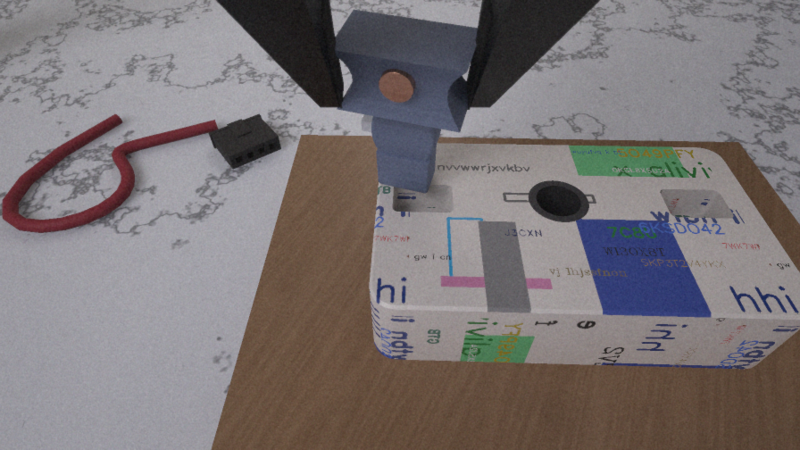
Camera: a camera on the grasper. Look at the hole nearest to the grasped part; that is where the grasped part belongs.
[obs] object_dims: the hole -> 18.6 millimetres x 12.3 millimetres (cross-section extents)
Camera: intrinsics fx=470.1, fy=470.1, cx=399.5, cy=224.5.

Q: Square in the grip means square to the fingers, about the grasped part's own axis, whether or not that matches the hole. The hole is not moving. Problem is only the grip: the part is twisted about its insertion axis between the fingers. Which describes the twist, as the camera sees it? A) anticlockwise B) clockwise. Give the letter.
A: B
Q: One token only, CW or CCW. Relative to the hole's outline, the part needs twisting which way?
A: CCW
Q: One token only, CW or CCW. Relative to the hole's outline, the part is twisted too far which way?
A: CW
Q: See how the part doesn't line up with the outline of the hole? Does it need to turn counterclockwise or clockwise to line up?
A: counterclockwise
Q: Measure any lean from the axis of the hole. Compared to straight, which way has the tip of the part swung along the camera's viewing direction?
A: Away from the camera
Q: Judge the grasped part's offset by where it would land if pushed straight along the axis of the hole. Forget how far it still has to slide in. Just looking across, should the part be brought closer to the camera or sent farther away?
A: closer
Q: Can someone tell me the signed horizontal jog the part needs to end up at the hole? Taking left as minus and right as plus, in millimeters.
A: +5 mm
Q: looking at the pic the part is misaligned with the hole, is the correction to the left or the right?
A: to the right
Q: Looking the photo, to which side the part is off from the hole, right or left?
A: Left
